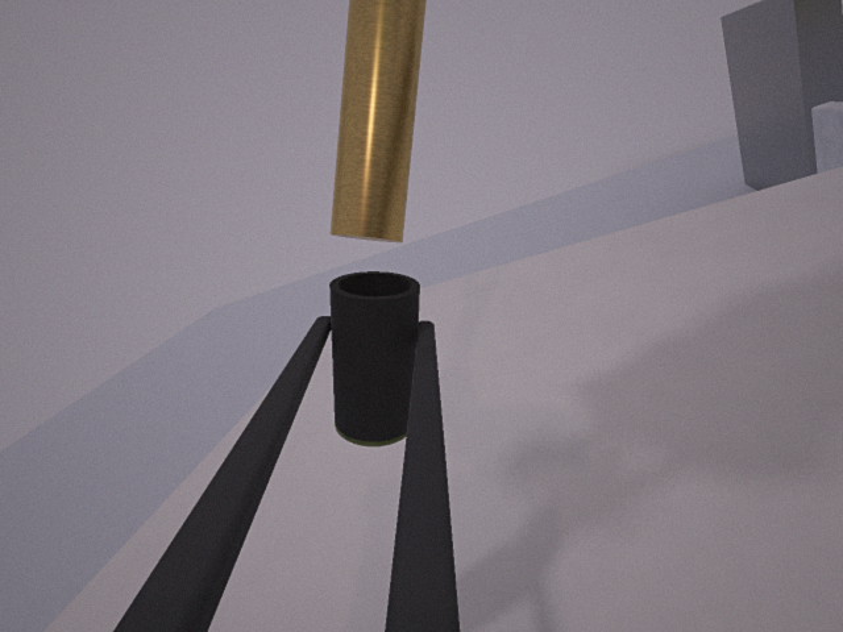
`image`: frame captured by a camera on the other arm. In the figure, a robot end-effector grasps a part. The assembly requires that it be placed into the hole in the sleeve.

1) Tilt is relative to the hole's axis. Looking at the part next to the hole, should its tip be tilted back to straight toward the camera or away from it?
Its tip should be tilted back away from the camera.
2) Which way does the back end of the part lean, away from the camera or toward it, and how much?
Away from the camera, 15 degrees.
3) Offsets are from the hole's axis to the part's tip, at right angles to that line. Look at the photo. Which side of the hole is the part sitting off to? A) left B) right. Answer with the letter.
A
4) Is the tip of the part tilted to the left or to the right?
The tip is tilted to the left.
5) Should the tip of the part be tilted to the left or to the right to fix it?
The tip should be tilted to the right.
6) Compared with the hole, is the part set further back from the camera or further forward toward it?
Further forward
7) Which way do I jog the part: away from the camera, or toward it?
away
